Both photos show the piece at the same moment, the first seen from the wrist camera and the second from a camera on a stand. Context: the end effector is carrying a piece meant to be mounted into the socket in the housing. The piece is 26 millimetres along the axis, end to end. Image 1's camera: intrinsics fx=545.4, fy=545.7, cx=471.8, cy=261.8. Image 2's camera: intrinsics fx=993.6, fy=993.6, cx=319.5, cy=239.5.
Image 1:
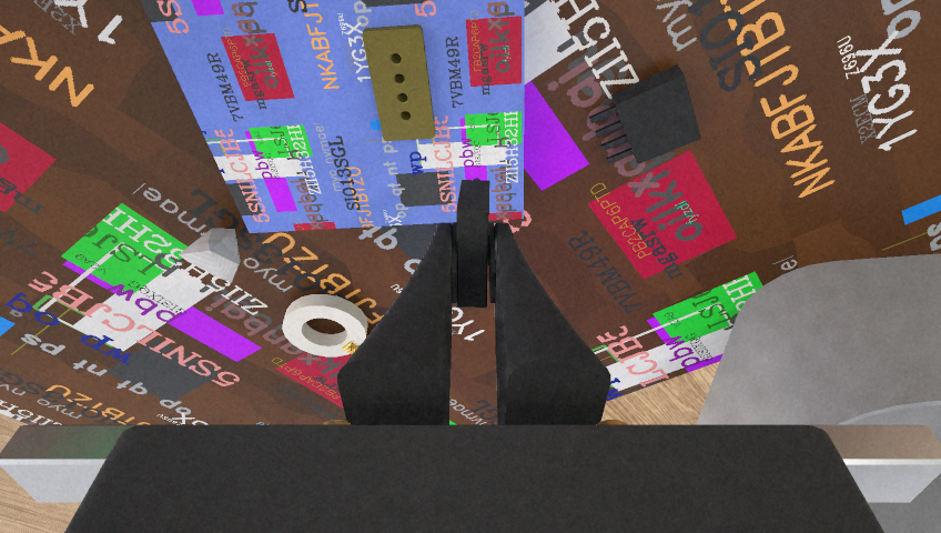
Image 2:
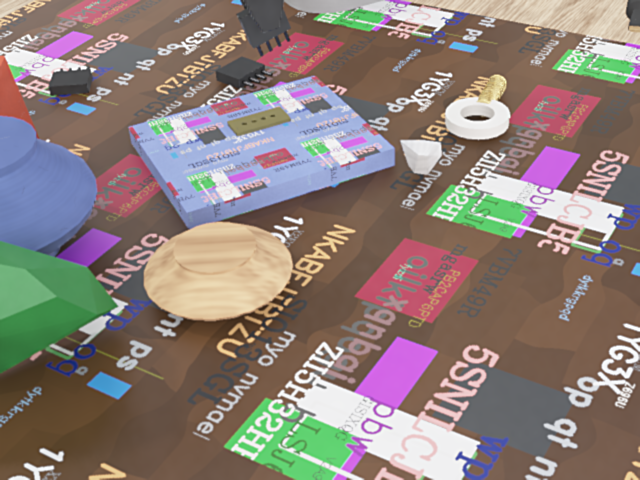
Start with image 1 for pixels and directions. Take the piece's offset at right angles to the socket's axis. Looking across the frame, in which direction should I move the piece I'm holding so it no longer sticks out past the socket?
To the left.
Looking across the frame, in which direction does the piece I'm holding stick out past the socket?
To the right.
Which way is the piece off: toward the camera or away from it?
Away from the camera, 16 mm.
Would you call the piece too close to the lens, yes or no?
No
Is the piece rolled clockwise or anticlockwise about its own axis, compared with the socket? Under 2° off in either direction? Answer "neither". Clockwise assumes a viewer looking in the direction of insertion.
Clockwise
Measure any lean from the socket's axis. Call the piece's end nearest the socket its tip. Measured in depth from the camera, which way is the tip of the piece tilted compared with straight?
Away from the camera
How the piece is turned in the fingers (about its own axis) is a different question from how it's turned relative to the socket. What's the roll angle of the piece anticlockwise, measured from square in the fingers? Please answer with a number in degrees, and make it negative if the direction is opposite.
0
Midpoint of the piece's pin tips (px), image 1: (476, 212)
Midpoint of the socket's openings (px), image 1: (401, 88)
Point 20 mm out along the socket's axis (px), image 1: (393, 131)
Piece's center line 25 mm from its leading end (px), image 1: (472, 260)
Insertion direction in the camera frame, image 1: [-0.01, -0.70, 0.71]
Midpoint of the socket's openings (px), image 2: (258, 119)
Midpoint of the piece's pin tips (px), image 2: (275, 48)
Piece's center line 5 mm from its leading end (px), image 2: (272, 40)
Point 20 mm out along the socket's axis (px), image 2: (255, 83)
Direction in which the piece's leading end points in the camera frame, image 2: [0.31, 0.66, 0.68]
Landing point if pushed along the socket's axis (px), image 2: (279, 95)
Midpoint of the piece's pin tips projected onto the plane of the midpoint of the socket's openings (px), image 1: (475, 150)
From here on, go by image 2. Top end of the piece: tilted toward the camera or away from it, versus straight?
Toward
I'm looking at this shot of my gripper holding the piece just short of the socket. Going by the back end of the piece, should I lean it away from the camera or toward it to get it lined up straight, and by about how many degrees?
Away from the camera, 8°
